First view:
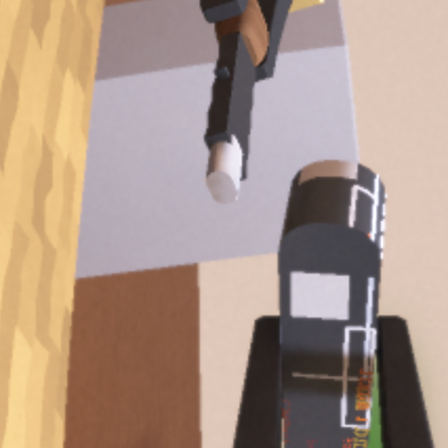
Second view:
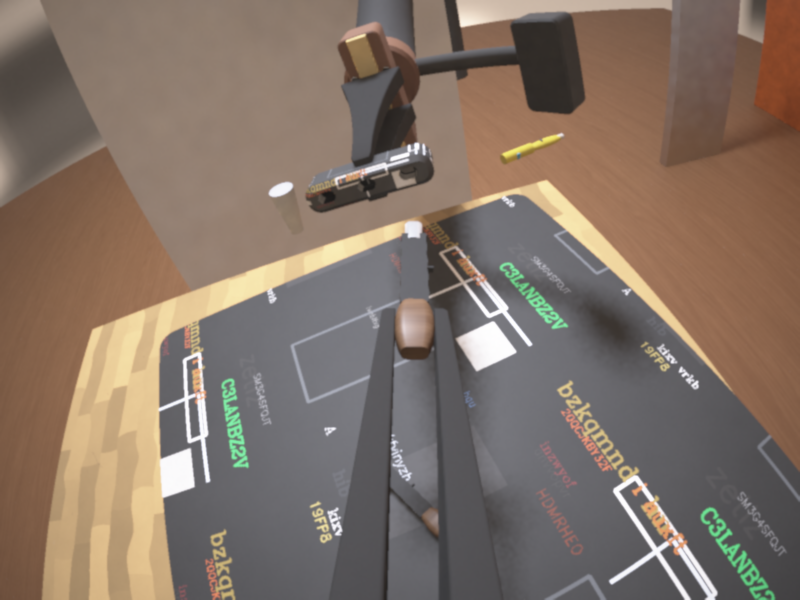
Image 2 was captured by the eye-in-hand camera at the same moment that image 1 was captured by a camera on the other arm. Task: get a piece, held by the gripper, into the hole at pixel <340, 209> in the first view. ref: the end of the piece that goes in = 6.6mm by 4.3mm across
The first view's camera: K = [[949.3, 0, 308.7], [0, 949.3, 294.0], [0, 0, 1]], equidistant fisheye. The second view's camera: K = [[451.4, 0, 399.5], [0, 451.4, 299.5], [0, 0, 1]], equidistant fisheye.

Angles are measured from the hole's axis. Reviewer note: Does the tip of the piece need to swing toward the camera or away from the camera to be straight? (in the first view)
The tip needs to swing 2° away from the camera.
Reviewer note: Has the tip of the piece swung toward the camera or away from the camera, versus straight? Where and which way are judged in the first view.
The tip has swung 2° toward the camera.
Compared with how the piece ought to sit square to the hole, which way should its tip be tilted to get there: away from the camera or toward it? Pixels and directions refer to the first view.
Away from the camera
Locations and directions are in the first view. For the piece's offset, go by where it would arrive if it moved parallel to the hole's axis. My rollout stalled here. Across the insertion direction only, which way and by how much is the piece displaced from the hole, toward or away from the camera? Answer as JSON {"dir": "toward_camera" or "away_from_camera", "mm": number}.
{"dir": "away_from_camera", "mm": 7}
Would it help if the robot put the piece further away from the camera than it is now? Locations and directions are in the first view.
No
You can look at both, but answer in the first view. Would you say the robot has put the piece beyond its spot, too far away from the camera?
Yes
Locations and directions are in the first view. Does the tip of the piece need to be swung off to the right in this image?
No.
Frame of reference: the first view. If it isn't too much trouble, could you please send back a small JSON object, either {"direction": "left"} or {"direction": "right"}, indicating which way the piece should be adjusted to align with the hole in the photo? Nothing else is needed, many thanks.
{"direction": "right"}
